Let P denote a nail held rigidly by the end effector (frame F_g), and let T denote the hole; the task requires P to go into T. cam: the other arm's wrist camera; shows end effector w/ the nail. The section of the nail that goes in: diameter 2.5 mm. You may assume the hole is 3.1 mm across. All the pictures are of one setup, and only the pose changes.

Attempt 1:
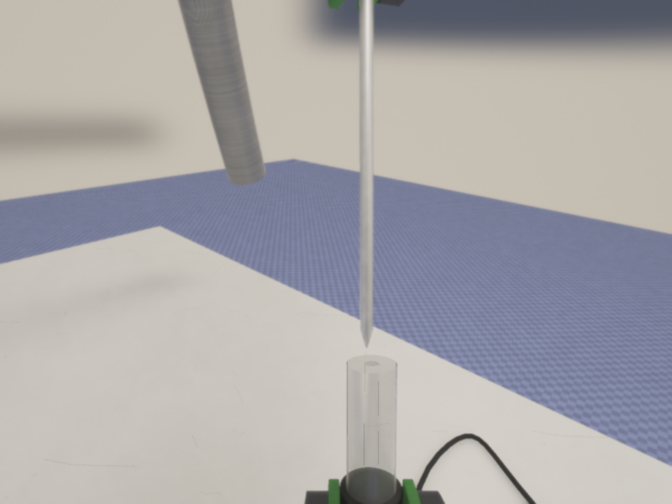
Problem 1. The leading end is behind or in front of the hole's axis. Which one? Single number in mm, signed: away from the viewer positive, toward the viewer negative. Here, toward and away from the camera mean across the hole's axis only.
-7.1
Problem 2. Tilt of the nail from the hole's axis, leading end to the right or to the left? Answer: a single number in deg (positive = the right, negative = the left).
0
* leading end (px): (366, 347)

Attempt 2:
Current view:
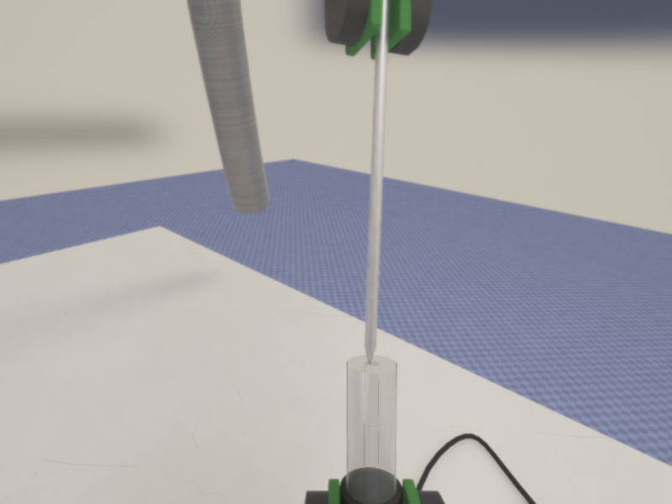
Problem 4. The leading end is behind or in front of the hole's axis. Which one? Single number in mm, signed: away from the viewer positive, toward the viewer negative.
-0.8
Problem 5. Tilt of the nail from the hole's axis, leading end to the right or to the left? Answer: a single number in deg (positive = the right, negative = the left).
-2
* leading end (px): (369, 364)

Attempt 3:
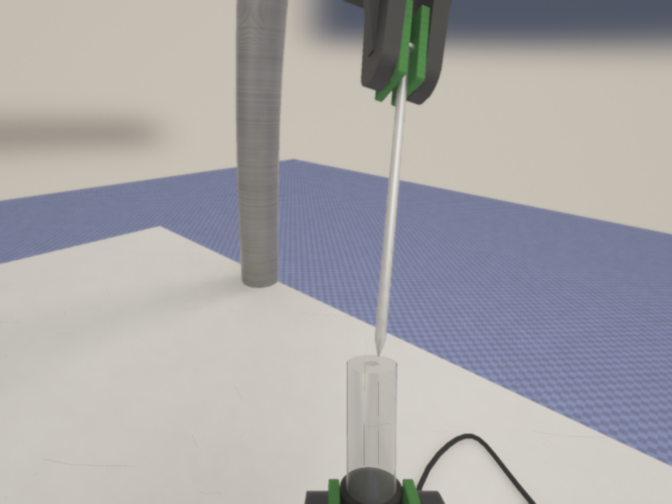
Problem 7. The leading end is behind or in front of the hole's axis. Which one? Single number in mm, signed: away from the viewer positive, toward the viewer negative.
2.1
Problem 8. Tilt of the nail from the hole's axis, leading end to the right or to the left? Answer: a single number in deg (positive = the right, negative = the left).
-5
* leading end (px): (378, 356)

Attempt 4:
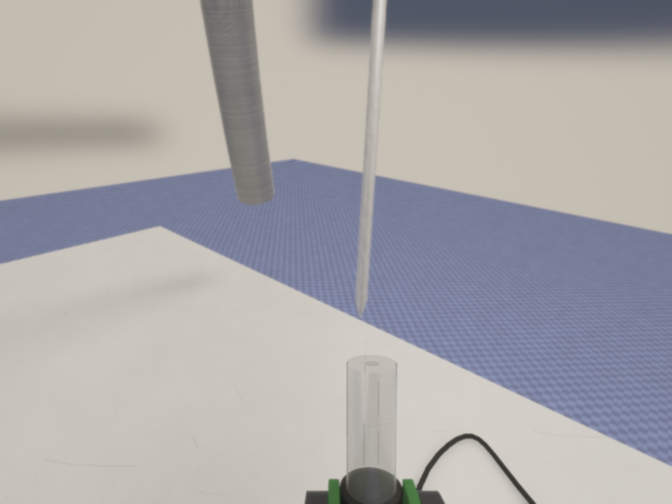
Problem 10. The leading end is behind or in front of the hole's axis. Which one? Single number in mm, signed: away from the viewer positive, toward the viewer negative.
-1.0
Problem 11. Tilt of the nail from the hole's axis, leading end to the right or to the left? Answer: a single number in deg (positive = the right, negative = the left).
-3
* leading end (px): (360, 317)

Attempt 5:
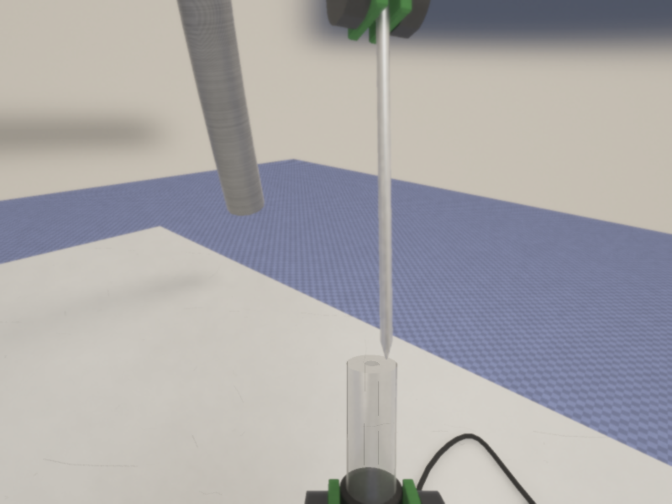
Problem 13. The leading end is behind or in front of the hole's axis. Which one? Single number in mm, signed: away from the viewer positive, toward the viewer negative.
-3.2
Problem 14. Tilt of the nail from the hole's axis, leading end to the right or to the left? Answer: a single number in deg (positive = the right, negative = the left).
1
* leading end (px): (386, 359)

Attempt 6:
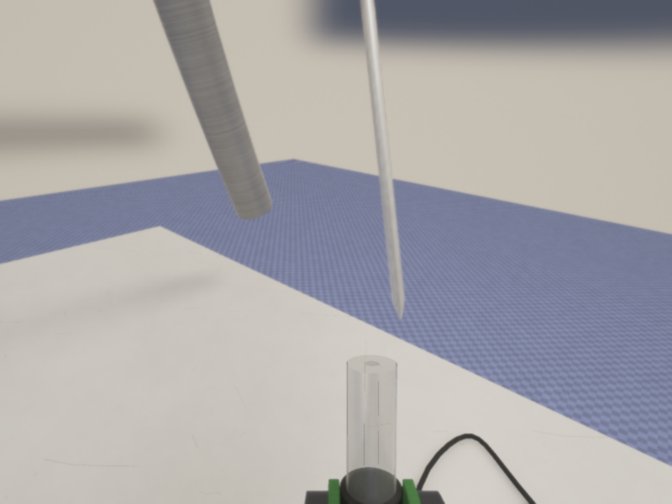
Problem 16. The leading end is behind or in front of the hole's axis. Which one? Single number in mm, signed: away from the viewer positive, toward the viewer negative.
-3.6
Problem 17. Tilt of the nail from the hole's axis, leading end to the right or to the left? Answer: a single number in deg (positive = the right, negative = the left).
7
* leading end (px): (400, 319)

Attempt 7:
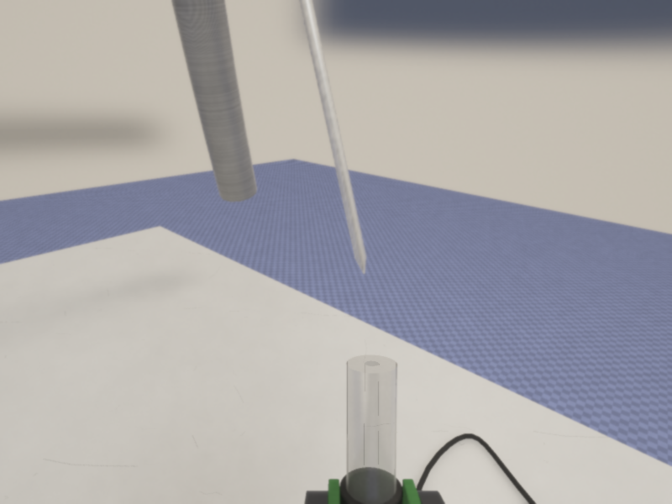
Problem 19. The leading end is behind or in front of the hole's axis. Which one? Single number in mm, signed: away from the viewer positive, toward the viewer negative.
4.5
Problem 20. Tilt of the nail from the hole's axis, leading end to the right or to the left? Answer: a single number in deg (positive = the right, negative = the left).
12
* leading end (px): (364, 273)

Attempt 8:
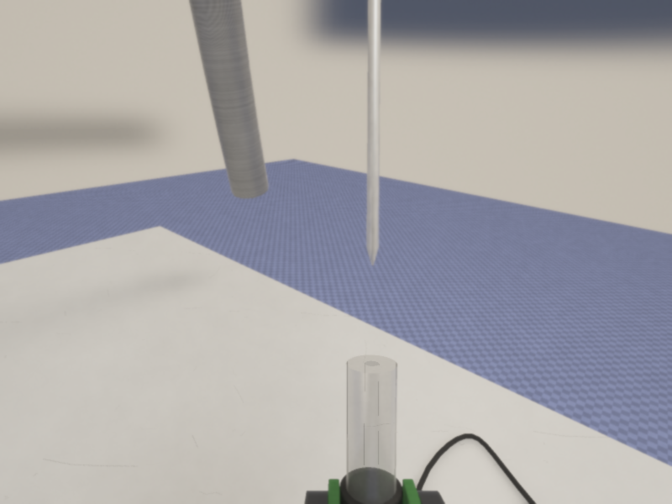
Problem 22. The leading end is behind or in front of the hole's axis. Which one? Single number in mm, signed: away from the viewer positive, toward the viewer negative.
0.0
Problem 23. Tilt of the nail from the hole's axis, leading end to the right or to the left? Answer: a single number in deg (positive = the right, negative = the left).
0
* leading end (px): (372, 265)
